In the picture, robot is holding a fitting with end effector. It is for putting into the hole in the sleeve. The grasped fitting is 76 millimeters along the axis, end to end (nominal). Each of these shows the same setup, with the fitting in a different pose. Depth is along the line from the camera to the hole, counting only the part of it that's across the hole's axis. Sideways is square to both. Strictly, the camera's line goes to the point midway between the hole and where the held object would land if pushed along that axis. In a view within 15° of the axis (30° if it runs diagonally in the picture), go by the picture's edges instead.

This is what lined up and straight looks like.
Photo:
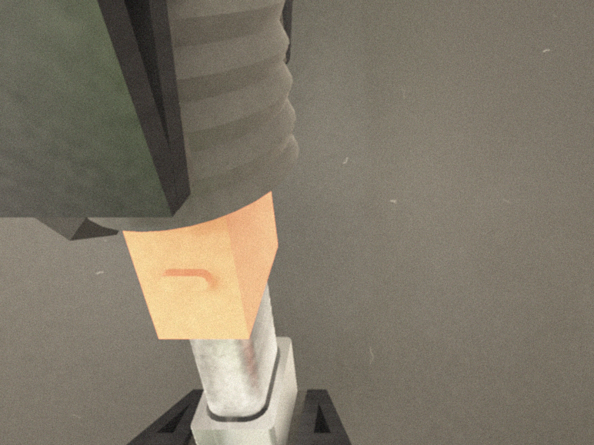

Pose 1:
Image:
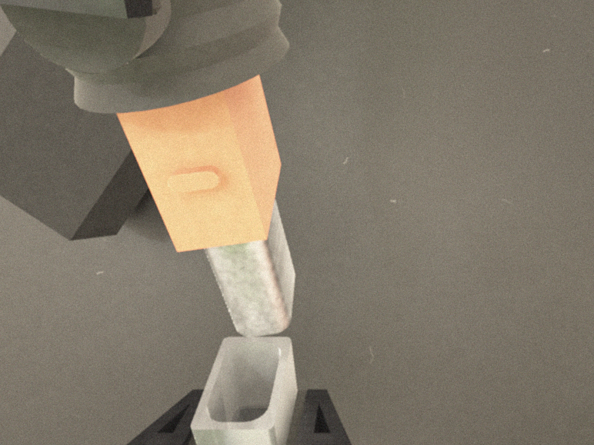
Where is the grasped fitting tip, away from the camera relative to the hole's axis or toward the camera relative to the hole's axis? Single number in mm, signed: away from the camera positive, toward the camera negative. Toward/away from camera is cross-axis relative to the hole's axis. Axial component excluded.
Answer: 6.5
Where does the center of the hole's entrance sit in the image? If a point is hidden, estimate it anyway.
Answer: (245, 378)
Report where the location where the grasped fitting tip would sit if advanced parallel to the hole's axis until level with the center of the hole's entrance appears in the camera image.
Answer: (275, 348)

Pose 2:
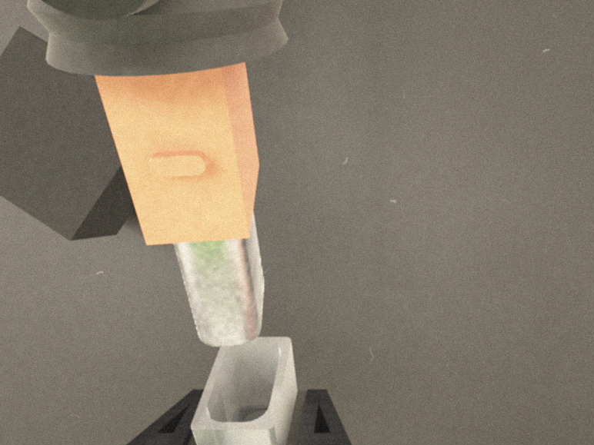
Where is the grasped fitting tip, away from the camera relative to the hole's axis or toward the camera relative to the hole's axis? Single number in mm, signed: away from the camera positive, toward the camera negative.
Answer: 2.1
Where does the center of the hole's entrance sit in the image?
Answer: (245, 378)
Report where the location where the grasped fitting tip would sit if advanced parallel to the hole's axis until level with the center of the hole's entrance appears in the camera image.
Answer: (246, 370)

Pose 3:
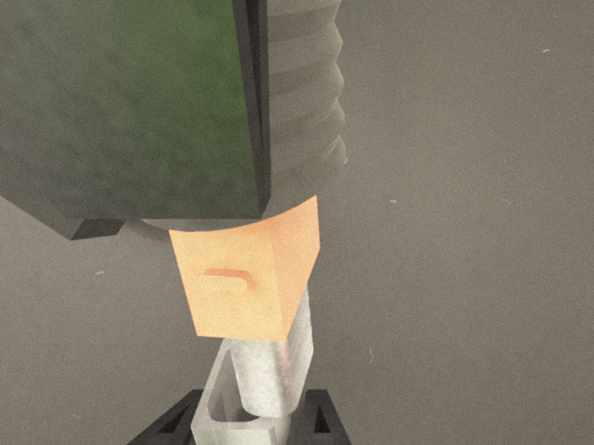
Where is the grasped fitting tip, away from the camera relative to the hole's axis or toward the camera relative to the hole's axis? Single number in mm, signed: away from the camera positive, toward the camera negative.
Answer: -2.0
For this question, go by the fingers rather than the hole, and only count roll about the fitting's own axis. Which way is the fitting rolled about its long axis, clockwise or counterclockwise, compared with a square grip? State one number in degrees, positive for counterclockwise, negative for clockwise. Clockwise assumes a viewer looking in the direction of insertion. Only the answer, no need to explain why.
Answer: -6
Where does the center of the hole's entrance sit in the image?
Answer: (245, 378)
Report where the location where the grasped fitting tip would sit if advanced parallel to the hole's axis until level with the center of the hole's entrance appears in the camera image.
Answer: (280, 378)

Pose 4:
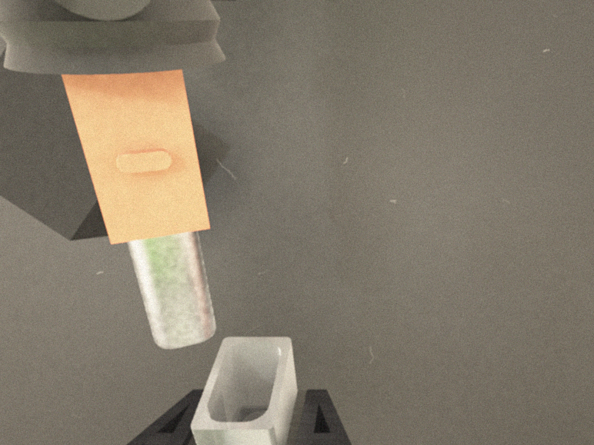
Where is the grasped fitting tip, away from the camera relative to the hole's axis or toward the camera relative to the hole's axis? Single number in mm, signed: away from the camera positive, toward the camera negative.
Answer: 7.4
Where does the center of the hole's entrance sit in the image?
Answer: (245, 378)
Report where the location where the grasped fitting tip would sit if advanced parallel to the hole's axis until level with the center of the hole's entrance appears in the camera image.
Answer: (196, 365)

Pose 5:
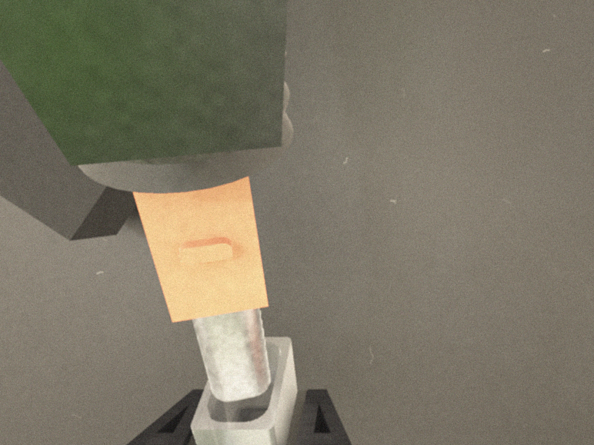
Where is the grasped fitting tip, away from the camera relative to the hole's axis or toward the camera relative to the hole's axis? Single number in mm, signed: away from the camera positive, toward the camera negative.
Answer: 0.2
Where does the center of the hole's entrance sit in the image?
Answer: (245, 378)
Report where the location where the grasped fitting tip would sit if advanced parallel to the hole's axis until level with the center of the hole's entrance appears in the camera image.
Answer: (243, 378)

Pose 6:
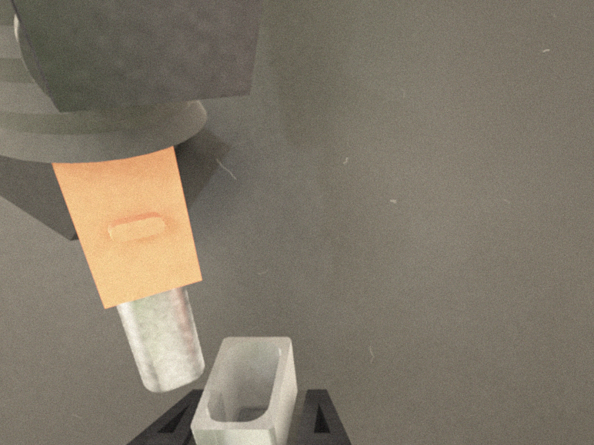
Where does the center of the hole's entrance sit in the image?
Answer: (245, 378)
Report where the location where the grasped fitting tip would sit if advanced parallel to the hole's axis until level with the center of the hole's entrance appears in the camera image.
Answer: (174, 379)

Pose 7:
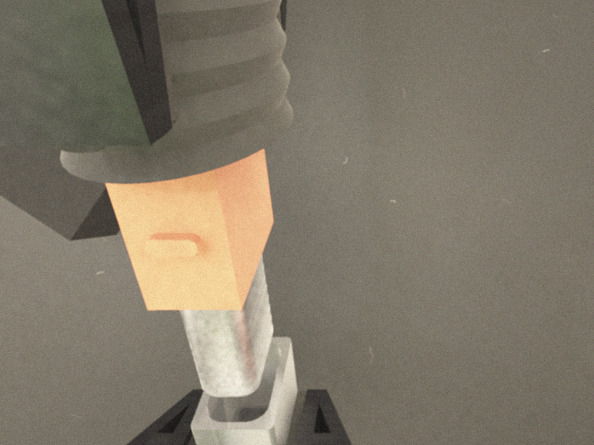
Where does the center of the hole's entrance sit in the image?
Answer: (245, 378)
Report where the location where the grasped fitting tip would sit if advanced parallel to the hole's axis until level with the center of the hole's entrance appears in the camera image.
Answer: (244, 378)
